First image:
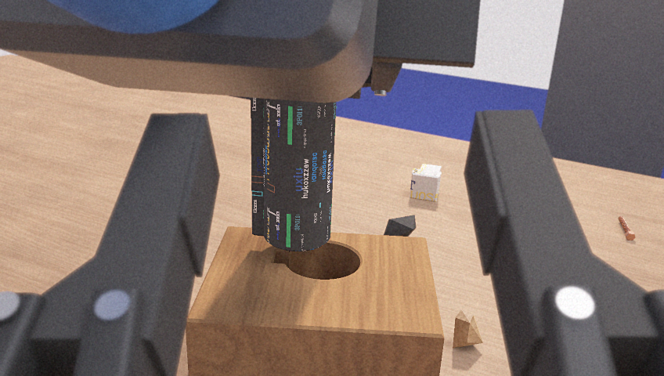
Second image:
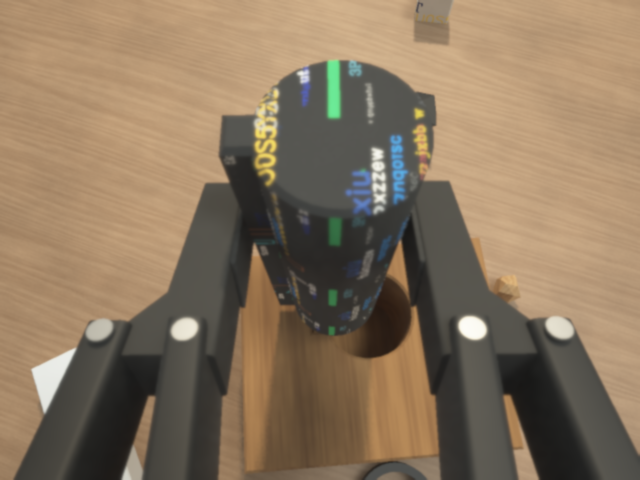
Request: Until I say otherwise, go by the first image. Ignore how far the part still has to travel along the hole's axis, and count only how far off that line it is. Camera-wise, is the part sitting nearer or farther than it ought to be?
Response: farther

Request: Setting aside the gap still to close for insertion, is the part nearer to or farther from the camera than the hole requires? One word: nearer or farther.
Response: farther

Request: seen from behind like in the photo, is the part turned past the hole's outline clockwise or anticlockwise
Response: clockwise

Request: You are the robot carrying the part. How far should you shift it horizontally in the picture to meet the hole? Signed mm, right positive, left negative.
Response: +12.9 mm

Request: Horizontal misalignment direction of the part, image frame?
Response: left

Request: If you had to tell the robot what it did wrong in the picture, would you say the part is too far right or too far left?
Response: I'd say it's too far left.
